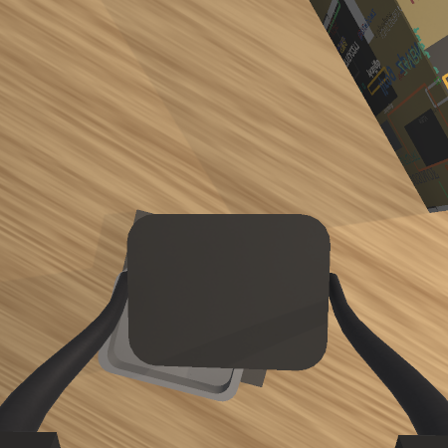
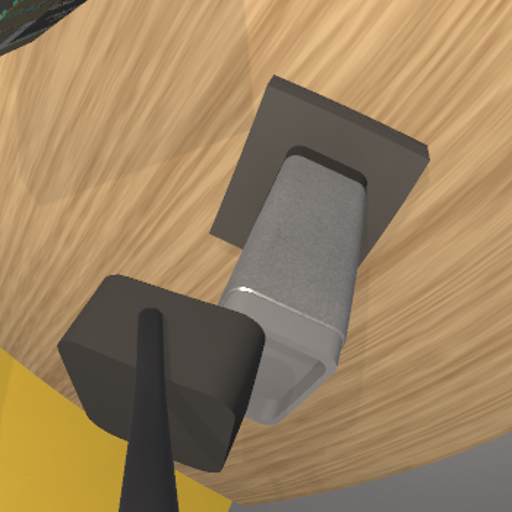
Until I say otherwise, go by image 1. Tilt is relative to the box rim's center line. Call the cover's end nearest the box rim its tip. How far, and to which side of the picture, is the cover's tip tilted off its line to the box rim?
4.7° to the right
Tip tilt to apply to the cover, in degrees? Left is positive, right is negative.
+4.7°
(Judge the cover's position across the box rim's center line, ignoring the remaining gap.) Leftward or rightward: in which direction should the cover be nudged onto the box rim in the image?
Leftward
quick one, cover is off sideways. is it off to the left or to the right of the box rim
to the right
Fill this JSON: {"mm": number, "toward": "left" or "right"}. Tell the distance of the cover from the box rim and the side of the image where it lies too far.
{"mm": 21.4, "toward": "right"}
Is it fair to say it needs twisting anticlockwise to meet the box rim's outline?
No
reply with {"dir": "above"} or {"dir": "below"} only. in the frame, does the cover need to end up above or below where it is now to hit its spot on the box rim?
{"dir": "below"}
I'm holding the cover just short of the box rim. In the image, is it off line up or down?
up
